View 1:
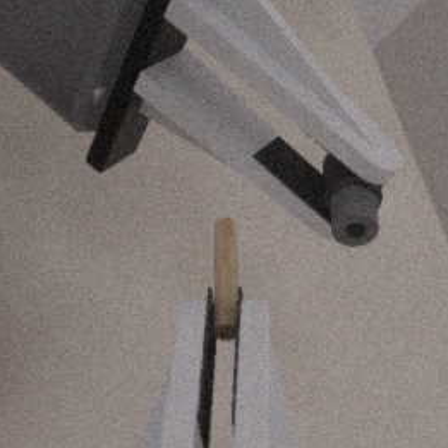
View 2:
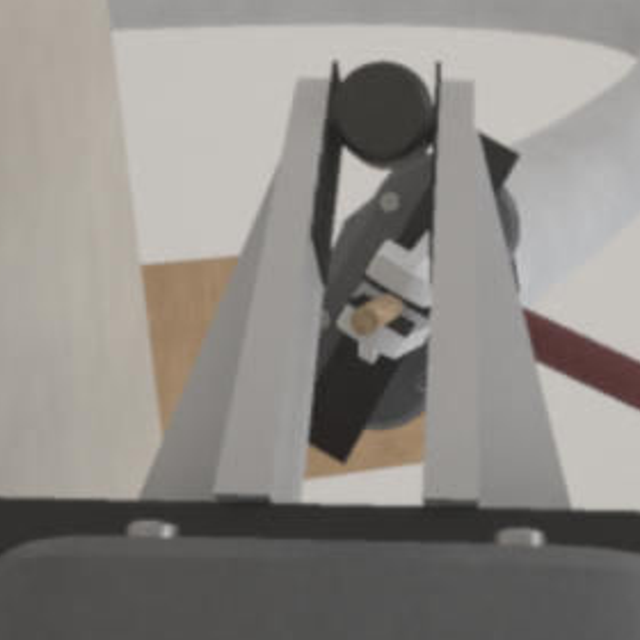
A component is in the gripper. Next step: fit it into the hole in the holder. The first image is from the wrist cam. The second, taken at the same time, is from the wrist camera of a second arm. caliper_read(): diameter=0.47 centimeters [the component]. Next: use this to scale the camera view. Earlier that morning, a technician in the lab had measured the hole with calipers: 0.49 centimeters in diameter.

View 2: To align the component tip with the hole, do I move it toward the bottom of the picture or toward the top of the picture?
up
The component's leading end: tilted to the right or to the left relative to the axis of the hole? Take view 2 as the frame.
left
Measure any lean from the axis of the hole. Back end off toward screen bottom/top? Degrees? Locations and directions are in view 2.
Toward screen top, 1.7°
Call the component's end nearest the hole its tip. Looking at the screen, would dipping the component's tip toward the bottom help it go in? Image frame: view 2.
No
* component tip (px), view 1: (225, 226)
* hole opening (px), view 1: (355, 231)
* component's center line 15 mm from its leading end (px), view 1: (225, 276)
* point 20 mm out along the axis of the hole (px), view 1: (360, 298)
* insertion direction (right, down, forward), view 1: [0.01, -0.82, 0.57]
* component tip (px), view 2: (364, 321)
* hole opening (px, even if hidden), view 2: (394, 131)
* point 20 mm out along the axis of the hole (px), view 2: (403, 144)
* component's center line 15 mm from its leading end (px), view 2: (378, 312)
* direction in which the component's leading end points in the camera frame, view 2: [-0.08, -0.08, -0.99]
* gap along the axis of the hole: 8.5 mm
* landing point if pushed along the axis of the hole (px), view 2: (358, 325)
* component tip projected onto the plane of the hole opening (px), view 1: (227, 198)
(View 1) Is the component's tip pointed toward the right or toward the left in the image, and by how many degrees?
Toward the left, 3.5°
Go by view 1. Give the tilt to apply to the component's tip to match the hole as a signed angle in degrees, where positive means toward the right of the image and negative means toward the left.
+3.5°
